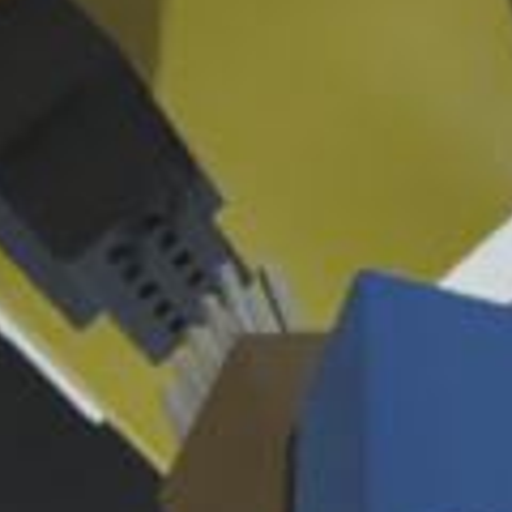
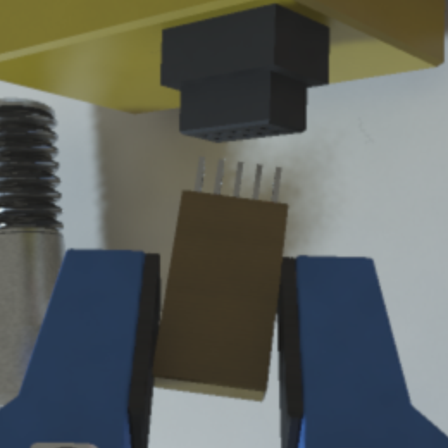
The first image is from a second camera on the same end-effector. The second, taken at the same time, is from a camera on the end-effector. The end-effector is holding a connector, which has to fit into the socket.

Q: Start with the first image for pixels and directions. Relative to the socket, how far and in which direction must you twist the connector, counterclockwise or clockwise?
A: Twist it 41° counterclockwise.

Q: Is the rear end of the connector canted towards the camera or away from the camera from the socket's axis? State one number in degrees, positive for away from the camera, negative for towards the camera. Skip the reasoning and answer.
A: -8

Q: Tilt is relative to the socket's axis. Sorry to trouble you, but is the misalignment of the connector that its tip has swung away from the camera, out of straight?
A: Yes

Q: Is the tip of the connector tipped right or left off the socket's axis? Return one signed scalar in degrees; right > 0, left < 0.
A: 17
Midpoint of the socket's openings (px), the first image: (166, 274)
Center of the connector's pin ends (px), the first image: (213, 329)
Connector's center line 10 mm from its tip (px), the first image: (271, 475)
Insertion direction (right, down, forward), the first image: [-0.63, -0.67, 0.39]
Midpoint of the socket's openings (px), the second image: (241, 133)
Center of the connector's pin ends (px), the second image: (240, 167)
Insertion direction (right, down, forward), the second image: [0.03, -1.00, 0.09]
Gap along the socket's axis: 5 mm
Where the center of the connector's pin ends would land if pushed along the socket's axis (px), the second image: (241, 133)
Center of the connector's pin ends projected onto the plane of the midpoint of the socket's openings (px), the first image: (164, 276)
